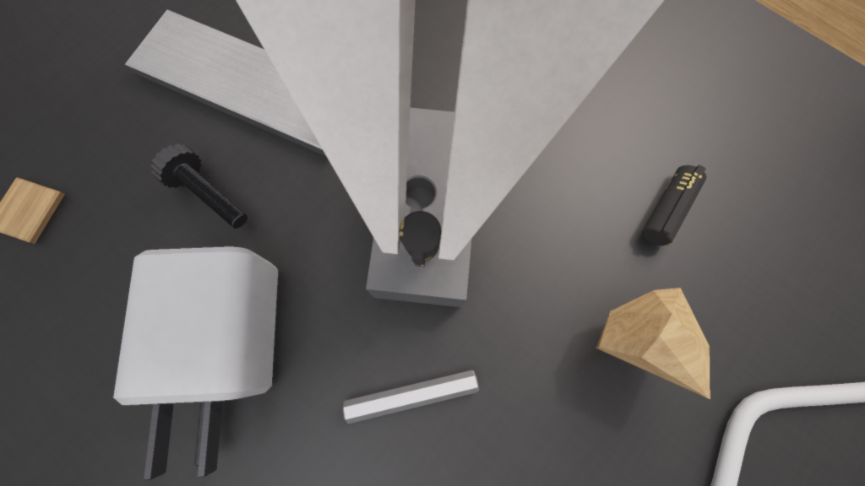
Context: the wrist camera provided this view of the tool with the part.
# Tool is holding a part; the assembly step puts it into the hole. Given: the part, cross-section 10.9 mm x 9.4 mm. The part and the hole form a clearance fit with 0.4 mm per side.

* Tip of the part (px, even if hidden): (422, 244)
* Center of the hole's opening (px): (418, 192)
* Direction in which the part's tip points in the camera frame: [0.00, 0.11, 0.99]
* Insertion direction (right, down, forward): [-0.01, 0.27, 0.96]
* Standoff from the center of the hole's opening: 2.6 mm
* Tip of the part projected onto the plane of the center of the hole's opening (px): (422, 247)

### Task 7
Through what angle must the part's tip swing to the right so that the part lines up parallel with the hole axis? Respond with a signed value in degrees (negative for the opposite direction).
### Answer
-1

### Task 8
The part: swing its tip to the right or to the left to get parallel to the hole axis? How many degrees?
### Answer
Left, 1 degree

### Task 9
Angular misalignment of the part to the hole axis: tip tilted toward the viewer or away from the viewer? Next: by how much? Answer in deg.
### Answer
Away, 9 degrees

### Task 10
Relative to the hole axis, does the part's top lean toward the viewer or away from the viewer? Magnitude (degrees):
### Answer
Toward, 9 degrees

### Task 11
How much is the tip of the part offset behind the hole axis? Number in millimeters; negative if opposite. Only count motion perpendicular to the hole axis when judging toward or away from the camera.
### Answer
-17.0

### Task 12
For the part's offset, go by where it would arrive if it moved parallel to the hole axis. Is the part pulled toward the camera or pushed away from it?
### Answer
pulled

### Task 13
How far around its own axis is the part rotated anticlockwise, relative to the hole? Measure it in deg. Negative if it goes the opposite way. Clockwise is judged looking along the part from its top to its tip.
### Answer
0
